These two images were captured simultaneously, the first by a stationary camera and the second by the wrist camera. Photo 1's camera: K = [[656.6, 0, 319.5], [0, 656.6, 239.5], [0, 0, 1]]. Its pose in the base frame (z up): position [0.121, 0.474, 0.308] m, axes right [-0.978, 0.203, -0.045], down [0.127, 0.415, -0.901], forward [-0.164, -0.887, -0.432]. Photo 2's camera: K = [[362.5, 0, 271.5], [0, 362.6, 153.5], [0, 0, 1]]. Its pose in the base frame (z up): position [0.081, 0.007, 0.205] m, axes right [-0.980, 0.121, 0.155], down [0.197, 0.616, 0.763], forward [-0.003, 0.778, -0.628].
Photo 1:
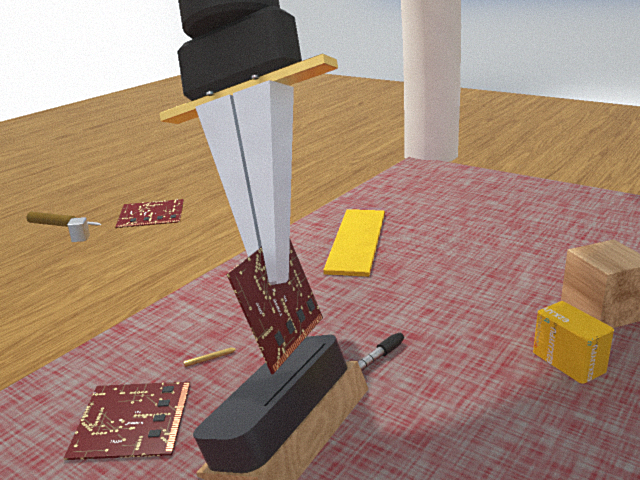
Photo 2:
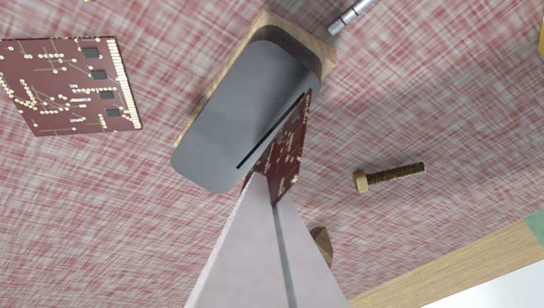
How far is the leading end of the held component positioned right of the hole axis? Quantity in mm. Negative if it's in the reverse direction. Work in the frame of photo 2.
+4.5

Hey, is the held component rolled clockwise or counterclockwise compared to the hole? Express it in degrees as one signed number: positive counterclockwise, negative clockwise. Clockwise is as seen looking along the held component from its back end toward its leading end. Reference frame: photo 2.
+6

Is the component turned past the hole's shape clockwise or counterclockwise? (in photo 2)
counterclockwise

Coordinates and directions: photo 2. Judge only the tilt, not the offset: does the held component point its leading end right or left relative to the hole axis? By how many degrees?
1° right

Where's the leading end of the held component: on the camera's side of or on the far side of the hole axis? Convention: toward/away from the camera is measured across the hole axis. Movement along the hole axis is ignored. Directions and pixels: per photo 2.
Camera's side

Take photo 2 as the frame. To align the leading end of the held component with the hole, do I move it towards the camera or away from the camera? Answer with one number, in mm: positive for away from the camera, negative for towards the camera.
+9.4
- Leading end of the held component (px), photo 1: (299, 344)
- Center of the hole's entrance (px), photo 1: (297, 372)
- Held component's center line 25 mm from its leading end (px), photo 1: (283, 307)
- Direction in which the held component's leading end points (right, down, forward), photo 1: [0.37, 0.90, 0.22]
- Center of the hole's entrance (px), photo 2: (267, 134)
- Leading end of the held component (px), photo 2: (275, 136)
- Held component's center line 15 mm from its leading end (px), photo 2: (271, 154)
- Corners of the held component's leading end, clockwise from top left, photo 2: (308, 89), (311, 91), (249, 175), (247, 174)
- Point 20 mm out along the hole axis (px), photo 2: (261, 156)
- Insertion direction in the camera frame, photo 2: [0.15, -0.61, 0.78]
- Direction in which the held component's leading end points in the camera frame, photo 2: [0.16, -0.61, 0.78]
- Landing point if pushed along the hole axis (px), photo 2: (279, 123)
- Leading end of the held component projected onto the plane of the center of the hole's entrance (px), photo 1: (306, 363)

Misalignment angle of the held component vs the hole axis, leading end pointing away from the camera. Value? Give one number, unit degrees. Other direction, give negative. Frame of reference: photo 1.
0
